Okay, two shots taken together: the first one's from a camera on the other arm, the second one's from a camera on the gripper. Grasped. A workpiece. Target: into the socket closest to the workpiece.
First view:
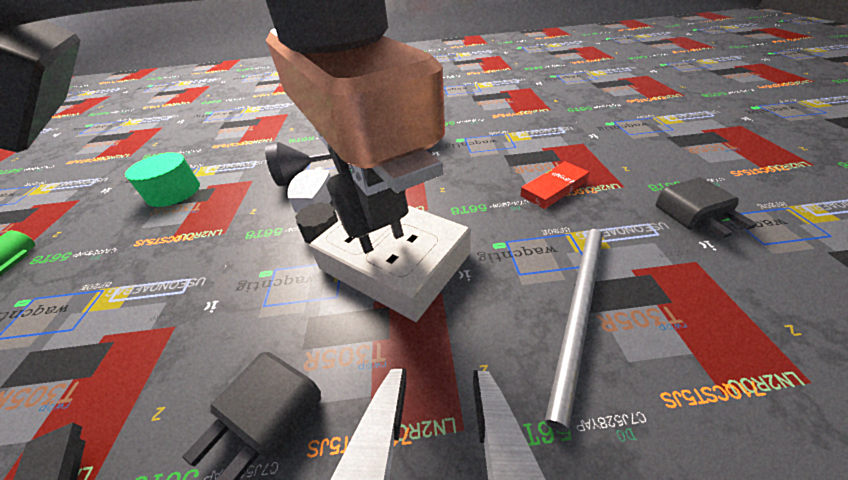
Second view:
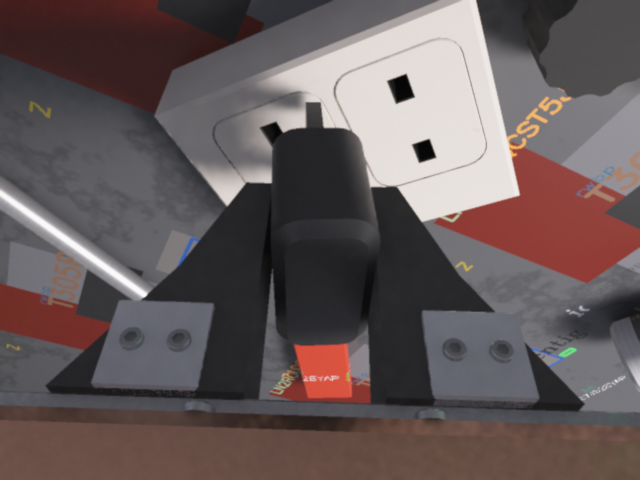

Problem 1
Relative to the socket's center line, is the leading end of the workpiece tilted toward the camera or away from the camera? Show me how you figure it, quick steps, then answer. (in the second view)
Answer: Leading end at (312, 146)
50 mm back along its center line: (323, 286)
If it were straight, that would be at (304, 292)
The difference has a component of 6.5 px toward the camera
At about 2.82 px/mm, that's 6.5 / 2.82 = 2.3 mm
Its tail end leans asin(2.3 / 50) = 3° that way, so its leading end points away from the camera
So: away
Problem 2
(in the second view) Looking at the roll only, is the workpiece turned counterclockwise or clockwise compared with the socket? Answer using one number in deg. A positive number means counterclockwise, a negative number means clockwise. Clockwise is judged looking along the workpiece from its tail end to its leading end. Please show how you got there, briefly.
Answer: Across its leading end, its midline runs from (305, 146) to (319, 146)
Matched to the socket, that would run from (305, 149) to (319, 143)
So it's rolled about 25° clockwise
So: -25
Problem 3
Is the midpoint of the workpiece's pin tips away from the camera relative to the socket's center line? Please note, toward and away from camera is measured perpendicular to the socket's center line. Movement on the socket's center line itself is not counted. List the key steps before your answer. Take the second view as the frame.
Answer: The second view: leading end at (312, 146), socket at (291, 162)
The first view: leading end at (384, 244), socket at (402, 248)
Let g be the gap along the axis, d the offset away from the second view's camera, and s the offset to the right in the second view
s ≈ 5.6 mm
In the second view it looks -5.1 mm out along the axis: 0.64 g + 0.77 d - 0.02 s = -5.1
In the first view it looks -11.3 mm across the axis (right is positive): 0.96 d - 0.29 s = -11.3
Solving: g = 4.3 mm, d = -10.1 mm
So: no
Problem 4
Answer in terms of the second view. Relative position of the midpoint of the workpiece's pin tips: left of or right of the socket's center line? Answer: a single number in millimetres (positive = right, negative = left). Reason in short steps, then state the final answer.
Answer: Leading end at (312, 146), socket at (291, 162)
Gap along the axis ≈ 4.4 mm
Pushed straight in, it lands at (313, 136)
Its miss has a component of 19.4 px right
Scale that way ≈ 3.46 px/mm
Offset = 19.4 / 3.46 = 5.6 mm
So: 5.6
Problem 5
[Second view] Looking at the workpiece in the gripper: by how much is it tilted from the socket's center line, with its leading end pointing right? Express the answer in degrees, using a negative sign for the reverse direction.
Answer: -5
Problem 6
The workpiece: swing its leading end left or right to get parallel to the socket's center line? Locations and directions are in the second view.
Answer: right
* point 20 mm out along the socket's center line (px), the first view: (398, 225)
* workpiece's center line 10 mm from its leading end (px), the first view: (380, 232)
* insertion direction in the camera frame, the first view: [0.07, 0.73, 0.68]
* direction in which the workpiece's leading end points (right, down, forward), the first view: [0.14, 0.76, 0.63]
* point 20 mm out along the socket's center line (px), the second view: (286, 210)
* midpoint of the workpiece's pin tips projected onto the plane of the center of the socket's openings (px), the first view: (385, 248)
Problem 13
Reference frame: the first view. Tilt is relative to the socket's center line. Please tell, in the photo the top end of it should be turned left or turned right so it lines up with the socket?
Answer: right
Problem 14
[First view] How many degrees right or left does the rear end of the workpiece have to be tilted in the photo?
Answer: 4° right.
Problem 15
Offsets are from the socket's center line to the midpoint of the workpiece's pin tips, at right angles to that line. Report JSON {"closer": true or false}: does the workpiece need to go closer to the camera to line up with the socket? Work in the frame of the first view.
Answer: {"closer": true}
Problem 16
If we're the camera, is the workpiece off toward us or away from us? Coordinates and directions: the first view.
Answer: away from us
